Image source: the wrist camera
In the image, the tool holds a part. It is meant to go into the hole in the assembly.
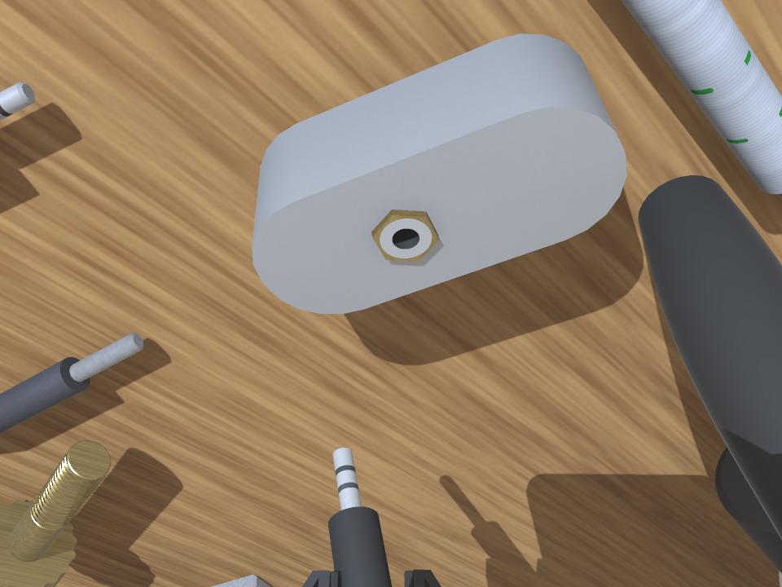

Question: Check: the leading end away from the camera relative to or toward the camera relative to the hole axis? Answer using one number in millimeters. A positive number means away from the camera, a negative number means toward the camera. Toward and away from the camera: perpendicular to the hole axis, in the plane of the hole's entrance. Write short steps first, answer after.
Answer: Leading end at [342, 451], hole at [405, 238]
Gap along the axis ≈ 9.6 mm
Pushed straight in, it lands at [341, 407]
Its miss has a component of 163.7 px away from the camera
Scale that way ≈ 3.98 px/mm
Offset = 163.7 / 3.98 = 41.1 mm
=> +41.1
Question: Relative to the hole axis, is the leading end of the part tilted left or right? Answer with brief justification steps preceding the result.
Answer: Leading end at [342, 451]
20 mm back along its center line: [358, 553]
If it were straight, that would be at [343, 556]
The difference has a component of 15.7 px right
At about 6.22 px/mm, that's 15.7 / 6.22 = 2.5 mm
Its tail end leans asin(2.5 / 20) = 7° that way, so its leading end points left
=> left
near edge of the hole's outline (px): [405, 228]
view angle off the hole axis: 41°
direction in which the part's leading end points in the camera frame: [-0.18, -0.69, 0.70]
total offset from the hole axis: 42.8 mm
